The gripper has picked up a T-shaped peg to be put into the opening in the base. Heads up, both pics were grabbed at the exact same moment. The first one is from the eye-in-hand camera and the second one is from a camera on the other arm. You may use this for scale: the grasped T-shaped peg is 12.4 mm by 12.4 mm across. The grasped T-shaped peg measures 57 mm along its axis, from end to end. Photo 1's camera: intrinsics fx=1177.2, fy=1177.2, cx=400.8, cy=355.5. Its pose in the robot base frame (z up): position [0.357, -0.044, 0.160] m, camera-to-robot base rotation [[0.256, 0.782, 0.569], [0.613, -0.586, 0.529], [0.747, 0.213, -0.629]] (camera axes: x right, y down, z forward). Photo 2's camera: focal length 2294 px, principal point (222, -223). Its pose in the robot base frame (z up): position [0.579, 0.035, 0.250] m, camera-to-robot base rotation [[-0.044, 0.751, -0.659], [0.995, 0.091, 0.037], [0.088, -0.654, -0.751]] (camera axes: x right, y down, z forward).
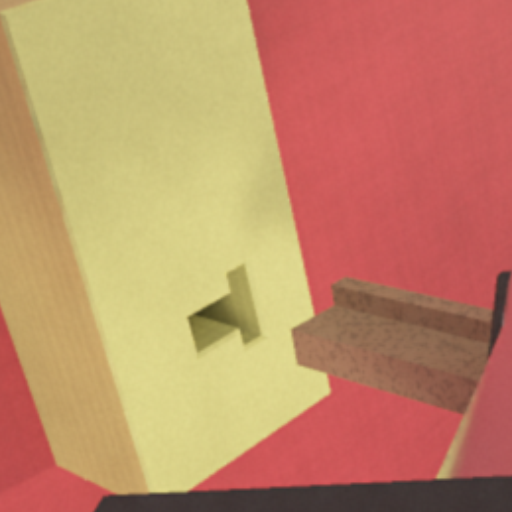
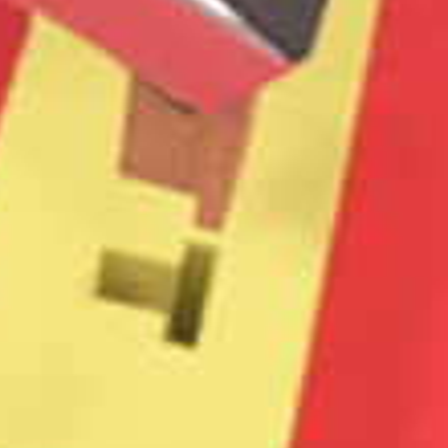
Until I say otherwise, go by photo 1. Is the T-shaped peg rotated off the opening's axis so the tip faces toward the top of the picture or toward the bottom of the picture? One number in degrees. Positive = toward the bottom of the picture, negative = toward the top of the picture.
1
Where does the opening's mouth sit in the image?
(225, 317)
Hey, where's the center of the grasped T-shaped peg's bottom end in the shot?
(320, 329)
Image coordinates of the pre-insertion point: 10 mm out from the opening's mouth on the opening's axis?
(268, 330)
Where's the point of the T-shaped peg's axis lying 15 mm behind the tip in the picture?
(396, 350)
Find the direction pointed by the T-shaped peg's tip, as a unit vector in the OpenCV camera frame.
[-0.75, -0.21, 0.62]
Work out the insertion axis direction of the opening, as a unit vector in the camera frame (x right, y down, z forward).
[-0.75, -0.21, 0.63]
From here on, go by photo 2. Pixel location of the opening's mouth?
(151, 281)
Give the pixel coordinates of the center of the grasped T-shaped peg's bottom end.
(180, 172)
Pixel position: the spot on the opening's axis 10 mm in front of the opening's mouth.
(157, 236)
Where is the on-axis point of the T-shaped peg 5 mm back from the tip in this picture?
(184, 146)
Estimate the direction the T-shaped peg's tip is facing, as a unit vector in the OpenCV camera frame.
[-0.10, 0.65, 0.75]
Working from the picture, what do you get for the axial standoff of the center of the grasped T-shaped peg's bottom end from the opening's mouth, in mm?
20.8
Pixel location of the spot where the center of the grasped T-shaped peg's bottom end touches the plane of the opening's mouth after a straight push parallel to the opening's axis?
(166, 268)
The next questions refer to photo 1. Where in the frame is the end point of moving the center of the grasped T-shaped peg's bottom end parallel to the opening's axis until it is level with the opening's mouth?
(228, 303)
